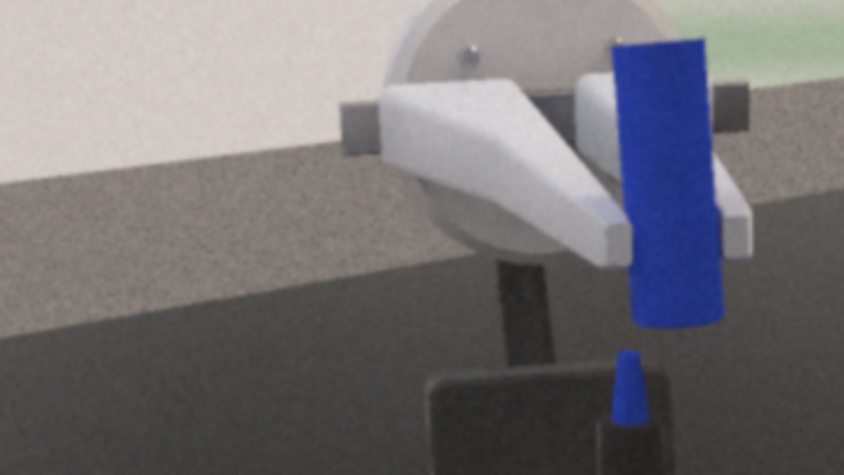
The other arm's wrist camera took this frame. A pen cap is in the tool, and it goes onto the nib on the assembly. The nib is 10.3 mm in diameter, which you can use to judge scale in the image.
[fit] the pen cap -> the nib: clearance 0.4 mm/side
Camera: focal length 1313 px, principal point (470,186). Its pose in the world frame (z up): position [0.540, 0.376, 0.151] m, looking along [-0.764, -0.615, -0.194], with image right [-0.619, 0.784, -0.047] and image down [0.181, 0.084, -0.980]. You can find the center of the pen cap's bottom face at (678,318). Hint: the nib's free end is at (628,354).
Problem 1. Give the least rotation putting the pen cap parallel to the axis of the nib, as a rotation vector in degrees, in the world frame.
[-5, 3, 0]
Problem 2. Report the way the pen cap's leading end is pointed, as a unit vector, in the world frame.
[0.04, 0.09, -1.00]
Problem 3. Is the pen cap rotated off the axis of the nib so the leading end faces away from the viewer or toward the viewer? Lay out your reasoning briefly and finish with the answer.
If it were straight, the pen cap would be seen about 73° from end-on
It's seen about 78° from end-on
Its back end leans 78 - 73 = 5° away from the viewer, so its leading end points toward the viewer
So: toward
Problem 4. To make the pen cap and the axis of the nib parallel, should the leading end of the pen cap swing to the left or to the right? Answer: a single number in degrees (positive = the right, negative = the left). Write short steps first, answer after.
Leading end at (678,318)
30 mm back along its center line: (662,107)
If it were straight, that would be at (674,108)
The difference has a component of 11.7 px to the left
At about 7.34 px/mm, that's 11.7 / 7.34 = 1.6 mm
Its back end leans asin(1.6 / 30) = 3° that way, so its leading end points to the right
So: -3
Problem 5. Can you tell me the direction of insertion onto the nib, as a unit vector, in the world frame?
[0.00, 0.00, -1.00]
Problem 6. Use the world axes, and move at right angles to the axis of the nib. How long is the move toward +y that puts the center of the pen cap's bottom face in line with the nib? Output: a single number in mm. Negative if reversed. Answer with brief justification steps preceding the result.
Move to the right ≈ -7.0 mm, along [-0.51, 0.86, 0.00]
Move away from the viewer ≈ -1.6 mm, along [-0.86, -0.51, 0.00]
y: -7.0 × 0.86 + -1.6 × -0.51 = -5.2 mm
So: -5.2
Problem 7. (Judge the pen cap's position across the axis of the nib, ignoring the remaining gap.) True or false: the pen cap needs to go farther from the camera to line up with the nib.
False
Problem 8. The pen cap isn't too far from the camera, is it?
Yes, it is.
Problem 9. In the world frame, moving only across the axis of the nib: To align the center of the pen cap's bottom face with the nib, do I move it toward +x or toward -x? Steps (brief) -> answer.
Move to the right ≈ -7.0 mm, along [-0.51, 0.86, 0.00]
Move away from the viewer ≈ -1.6 mm, along [-0.86, -0.51, 0.00]
x: -7.0 × -0.51 + -1.6 × -0.86 = 4.9 mm
So: +x
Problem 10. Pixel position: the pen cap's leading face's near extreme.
(678,328)
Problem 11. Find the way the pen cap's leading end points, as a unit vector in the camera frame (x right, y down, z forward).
[0.09, 0.99, 0.10]
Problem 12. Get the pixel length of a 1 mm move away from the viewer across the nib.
2.3
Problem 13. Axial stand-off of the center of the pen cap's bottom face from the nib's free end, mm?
4.7 mm
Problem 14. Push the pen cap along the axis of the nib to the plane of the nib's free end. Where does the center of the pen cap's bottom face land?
(678,350)
